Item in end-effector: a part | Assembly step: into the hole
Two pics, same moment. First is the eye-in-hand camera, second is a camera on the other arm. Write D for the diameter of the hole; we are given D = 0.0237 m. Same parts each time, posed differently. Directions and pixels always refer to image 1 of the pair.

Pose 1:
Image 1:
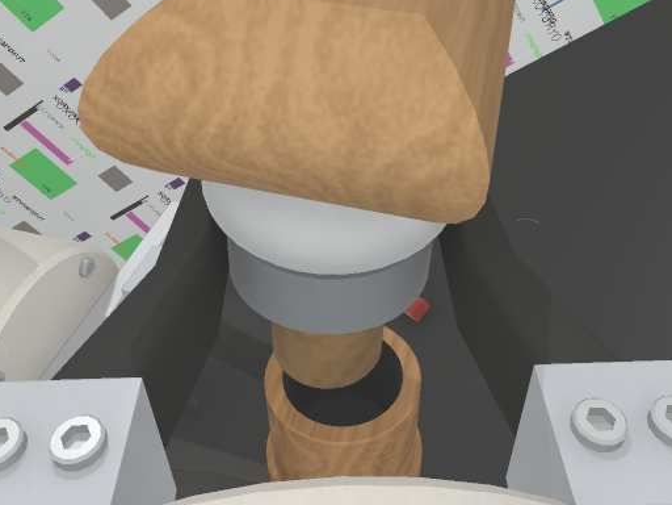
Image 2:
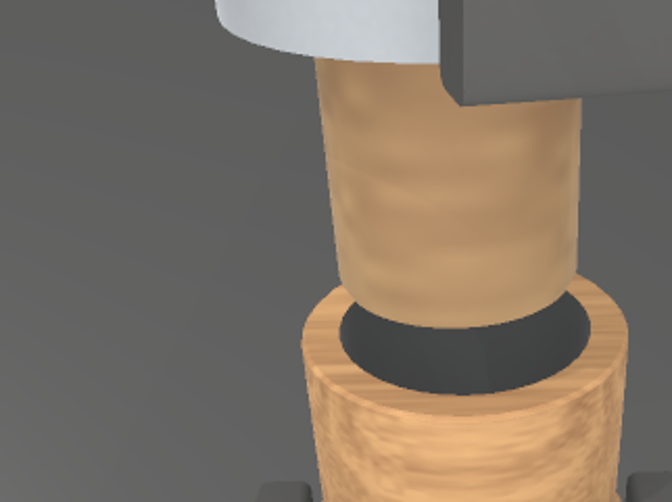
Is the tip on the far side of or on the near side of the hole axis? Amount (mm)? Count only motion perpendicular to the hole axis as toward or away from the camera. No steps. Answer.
Far side, 1.3 mm

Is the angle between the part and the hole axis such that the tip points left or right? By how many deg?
Left, 3°
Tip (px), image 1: (327, 345)
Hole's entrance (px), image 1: (342, 373)
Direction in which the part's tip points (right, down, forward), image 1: [-0.04, 0.80, 0.60]

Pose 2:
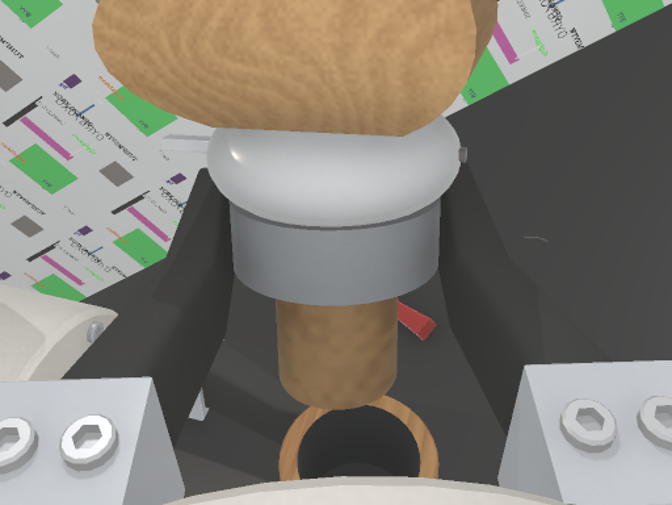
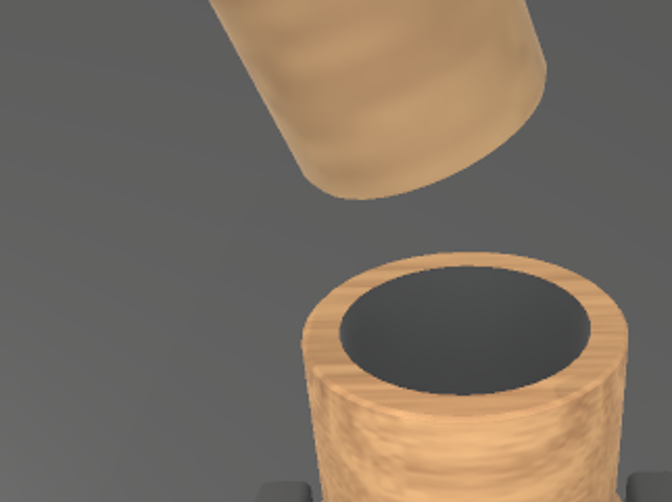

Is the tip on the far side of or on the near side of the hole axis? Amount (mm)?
Far side, 3.7 mm

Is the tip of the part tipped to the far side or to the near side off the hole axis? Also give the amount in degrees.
Near side, 21°
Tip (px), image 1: (338, 375)
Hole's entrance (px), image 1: (358, 458)
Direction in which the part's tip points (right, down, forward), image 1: [0.01, 0.95, 0.31]

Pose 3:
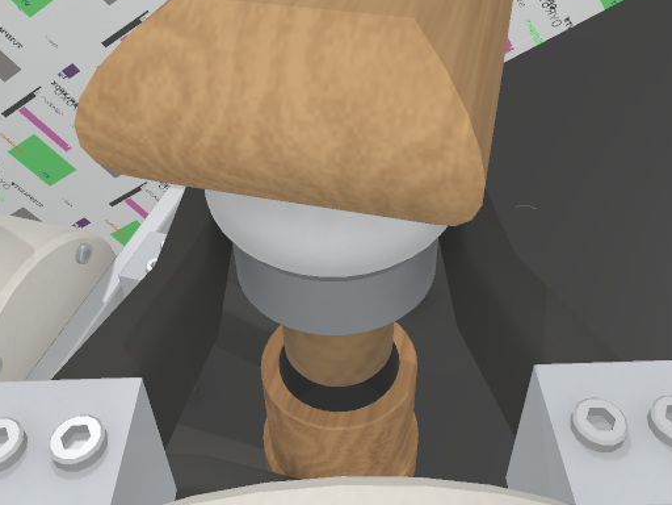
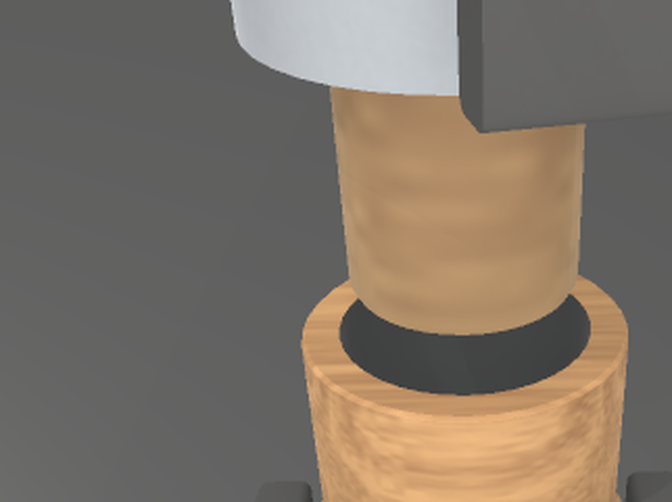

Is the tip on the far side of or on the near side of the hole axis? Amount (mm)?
0.0 mm

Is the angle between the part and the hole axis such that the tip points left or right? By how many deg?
0°

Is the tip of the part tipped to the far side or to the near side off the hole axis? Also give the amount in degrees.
0°
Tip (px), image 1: (338, 343)
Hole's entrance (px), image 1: (339, 359)
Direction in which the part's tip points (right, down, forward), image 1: [0.00, 0.79, 0.61]

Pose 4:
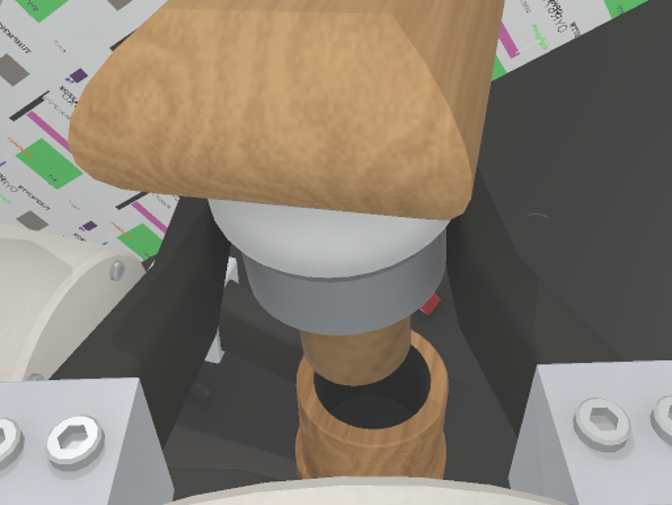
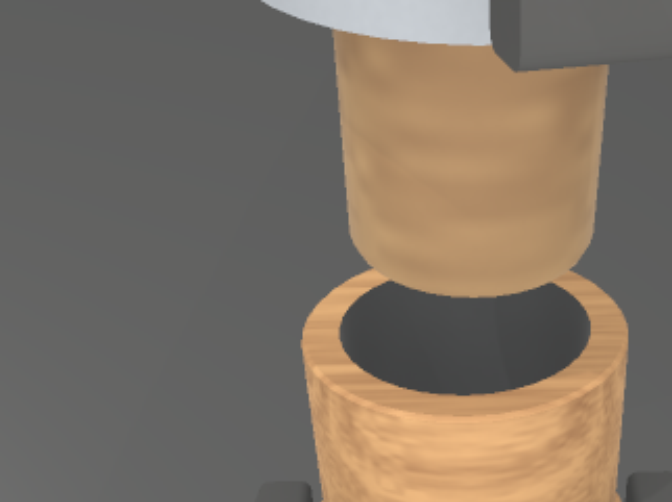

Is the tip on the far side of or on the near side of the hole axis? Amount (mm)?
Near side, 0.1 mm

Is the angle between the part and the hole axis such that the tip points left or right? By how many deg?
Right, 5°

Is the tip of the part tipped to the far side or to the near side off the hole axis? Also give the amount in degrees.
0°
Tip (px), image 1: (356, 342)
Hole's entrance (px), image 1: (372, 377)
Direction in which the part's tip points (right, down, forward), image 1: [0.08, 0.78, 0.62]

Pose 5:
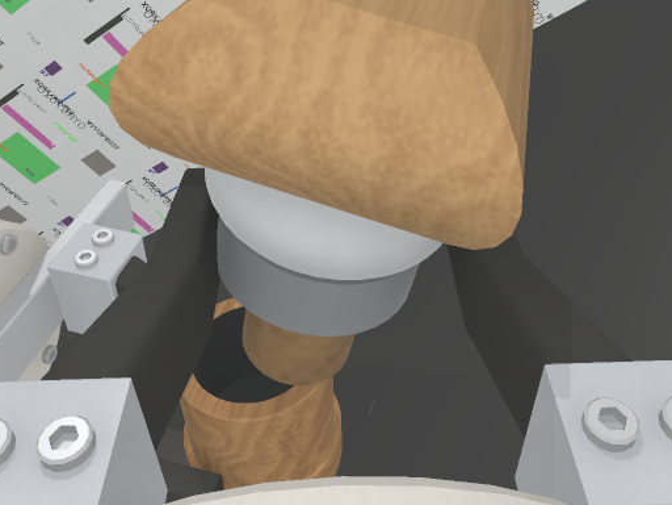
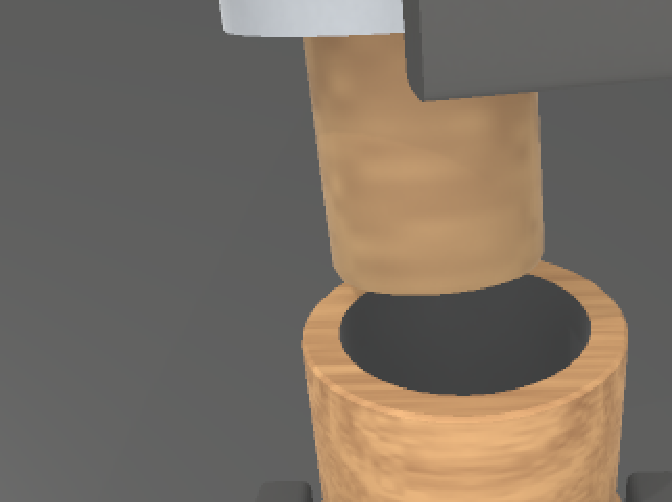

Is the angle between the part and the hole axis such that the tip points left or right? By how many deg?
Left, 12°

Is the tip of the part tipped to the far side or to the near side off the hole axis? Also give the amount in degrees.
Far side, 2°
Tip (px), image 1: (295, 341)
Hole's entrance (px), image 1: (252, 350)
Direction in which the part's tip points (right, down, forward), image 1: [-0.20, 0.77, 0.60]

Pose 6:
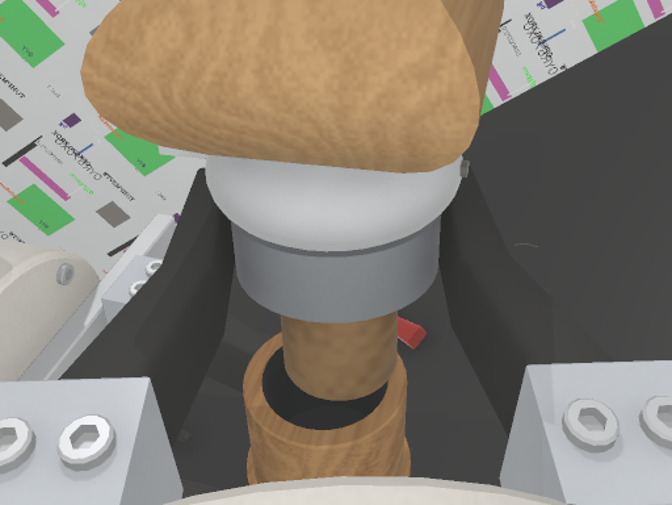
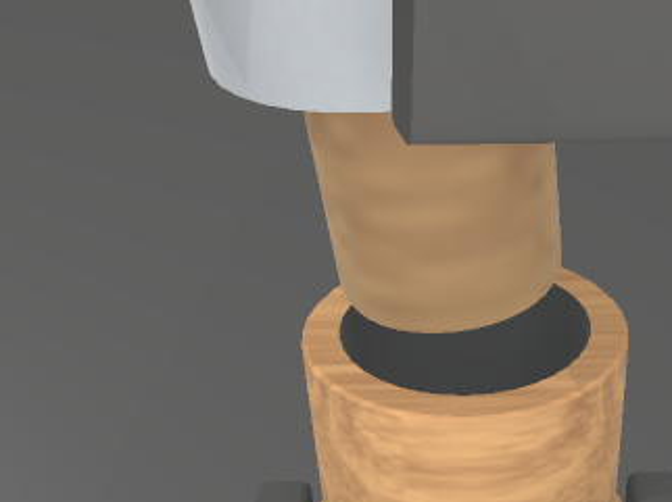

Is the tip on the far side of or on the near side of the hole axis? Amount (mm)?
Far side, 0.3 mm

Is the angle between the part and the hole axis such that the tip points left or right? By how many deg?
0°

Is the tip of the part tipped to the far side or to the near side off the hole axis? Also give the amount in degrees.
Near side, 5°
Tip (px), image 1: (340, 361)
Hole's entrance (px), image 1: (325, 376)
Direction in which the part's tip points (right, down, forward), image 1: [0.02, 0.88, 0.47]
